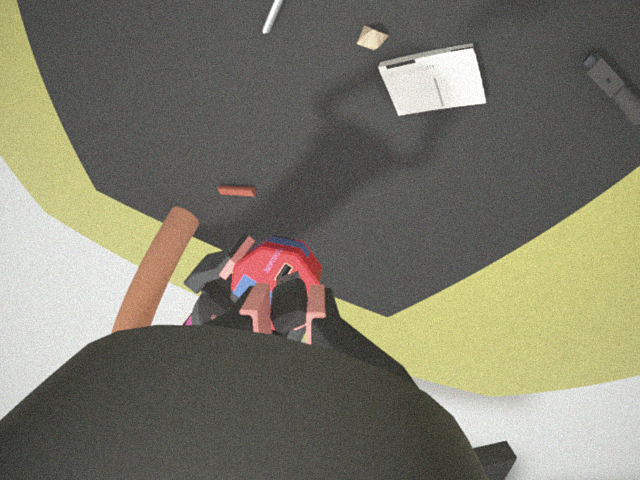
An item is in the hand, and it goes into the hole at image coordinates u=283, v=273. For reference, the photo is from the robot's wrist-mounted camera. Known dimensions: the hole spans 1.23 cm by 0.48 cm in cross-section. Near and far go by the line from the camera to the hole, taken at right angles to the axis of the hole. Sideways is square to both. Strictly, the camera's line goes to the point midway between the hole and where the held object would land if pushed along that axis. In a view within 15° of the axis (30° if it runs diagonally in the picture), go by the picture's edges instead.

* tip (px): (288, 278)
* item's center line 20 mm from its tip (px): (289, 297)
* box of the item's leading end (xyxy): [275, 269, 301, 286]
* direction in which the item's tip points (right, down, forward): [-0.11, -0.31, 0.94]
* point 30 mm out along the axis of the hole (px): (273, 292)
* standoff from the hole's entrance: 28.9 mm
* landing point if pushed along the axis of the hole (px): (296, 261)
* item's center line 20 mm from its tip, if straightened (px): (281, 293)
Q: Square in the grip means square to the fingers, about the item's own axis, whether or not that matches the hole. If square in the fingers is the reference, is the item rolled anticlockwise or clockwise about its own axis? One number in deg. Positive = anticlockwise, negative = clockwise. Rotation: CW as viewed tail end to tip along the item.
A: +23
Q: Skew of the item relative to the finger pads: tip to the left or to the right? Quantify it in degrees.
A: left, 6 degrees
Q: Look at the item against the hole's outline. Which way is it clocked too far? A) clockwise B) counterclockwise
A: A
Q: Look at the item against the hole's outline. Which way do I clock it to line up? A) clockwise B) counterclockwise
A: B
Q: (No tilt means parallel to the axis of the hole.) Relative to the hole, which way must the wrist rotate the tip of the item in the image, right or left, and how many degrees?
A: Right, 11 degrees
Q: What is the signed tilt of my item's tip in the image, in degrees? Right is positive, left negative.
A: -11°
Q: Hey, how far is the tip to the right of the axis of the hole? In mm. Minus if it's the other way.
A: +3.6
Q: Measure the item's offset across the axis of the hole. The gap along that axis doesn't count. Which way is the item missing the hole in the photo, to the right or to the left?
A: It's missing it to the right.
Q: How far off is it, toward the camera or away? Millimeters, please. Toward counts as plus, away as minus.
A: +10.3 mm
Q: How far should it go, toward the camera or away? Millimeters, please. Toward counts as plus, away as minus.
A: -10.3 mm
